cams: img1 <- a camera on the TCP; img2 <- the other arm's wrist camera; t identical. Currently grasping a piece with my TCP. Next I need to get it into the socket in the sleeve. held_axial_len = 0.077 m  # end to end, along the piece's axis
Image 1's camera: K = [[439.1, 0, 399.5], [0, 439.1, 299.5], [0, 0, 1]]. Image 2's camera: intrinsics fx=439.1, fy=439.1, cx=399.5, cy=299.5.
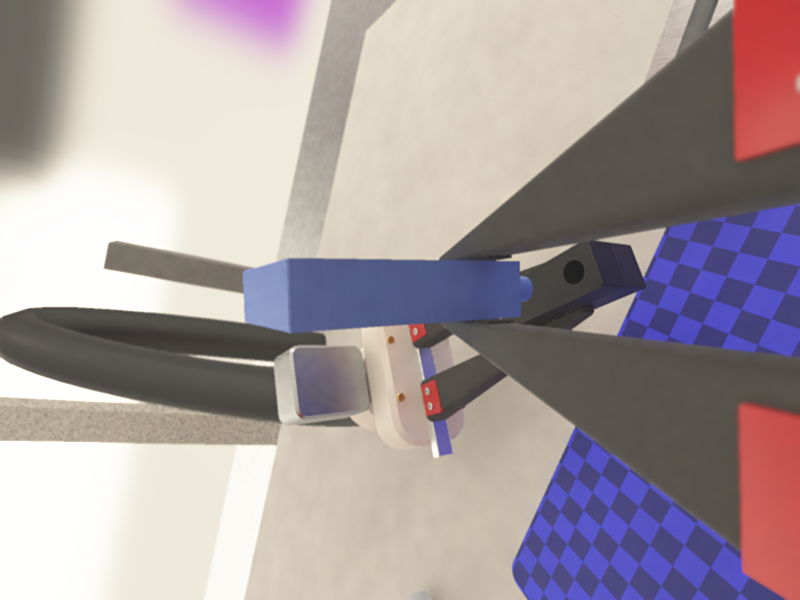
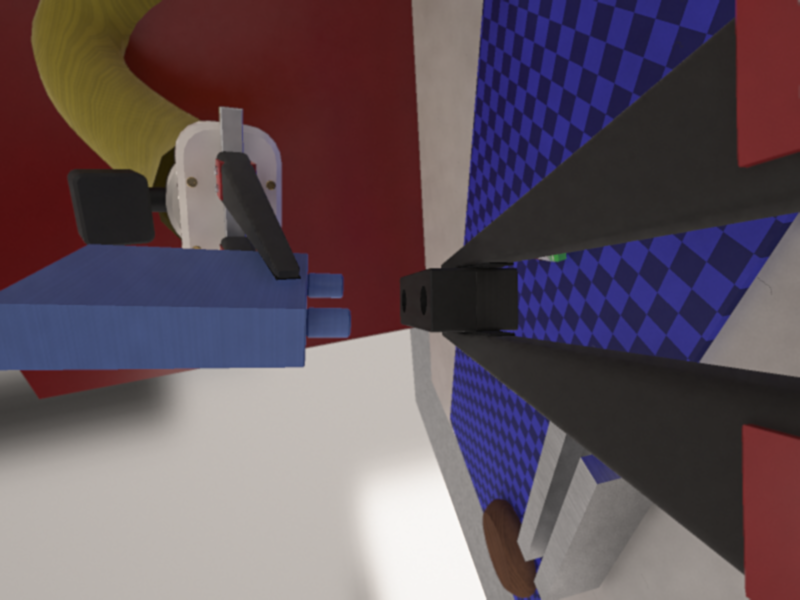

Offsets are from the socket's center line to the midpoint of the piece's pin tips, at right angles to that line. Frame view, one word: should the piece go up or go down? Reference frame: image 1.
up

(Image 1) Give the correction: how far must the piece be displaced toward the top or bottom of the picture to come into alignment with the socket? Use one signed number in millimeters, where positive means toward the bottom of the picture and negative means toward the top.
-0.8 mm

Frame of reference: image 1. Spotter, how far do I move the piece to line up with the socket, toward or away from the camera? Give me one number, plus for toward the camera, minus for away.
+2.6 mm

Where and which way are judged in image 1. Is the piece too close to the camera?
No.

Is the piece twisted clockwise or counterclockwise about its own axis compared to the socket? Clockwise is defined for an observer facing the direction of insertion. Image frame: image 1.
Clockwise

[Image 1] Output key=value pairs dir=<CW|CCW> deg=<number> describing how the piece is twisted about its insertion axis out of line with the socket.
dir=CW deg=21

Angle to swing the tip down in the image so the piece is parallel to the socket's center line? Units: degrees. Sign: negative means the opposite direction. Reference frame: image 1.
3

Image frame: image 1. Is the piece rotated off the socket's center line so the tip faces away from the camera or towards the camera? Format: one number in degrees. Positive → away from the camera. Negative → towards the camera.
-1
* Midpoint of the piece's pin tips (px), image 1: (492, 289)
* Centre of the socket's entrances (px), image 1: (541, 289)
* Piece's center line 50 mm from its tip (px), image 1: (358, 293)
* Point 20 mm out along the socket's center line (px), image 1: (499, 287)
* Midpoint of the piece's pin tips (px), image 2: (345, 302)
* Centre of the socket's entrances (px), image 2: (412, 300)
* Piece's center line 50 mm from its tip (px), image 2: (161, 298)
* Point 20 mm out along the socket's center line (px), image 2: (347, 301)
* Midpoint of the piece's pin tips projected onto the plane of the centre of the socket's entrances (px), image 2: (414, 301)
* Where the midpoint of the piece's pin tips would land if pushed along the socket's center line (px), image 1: (535, 291)
